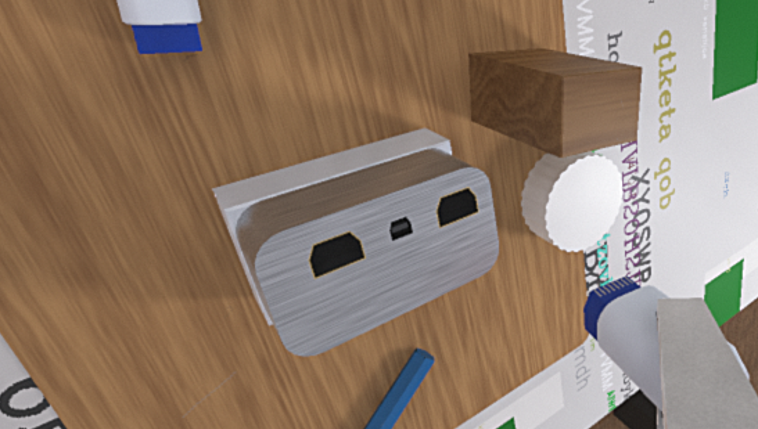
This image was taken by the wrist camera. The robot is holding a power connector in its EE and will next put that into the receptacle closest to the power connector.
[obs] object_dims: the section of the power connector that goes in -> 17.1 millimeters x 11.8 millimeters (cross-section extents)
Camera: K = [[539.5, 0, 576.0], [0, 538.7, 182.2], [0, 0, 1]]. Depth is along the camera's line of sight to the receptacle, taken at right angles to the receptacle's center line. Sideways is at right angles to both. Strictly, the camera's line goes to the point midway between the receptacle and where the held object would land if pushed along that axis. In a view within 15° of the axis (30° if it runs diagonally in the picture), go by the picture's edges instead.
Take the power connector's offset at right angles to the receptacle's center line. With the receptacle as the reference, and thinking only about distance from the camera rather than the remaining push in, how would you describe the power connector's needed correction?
Further from the camera

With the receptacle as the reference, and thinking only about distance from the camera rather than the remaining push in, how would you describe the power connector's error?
Closer to the camera than the target

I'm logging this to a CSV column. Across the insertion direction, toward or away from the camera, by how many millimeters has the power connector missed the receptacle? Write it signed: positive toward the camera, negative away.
3.4

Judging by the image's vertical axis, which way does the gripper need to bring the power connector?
Down

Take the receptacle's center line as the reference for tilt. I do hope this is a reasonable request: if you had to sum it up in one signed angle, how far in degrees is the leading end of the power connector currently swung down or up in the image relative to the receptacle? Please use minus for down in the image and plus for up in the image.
+7°

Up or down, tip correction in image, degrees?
Down 7°

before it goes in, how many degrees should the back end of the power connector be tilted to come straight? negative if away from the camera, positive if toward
-5°
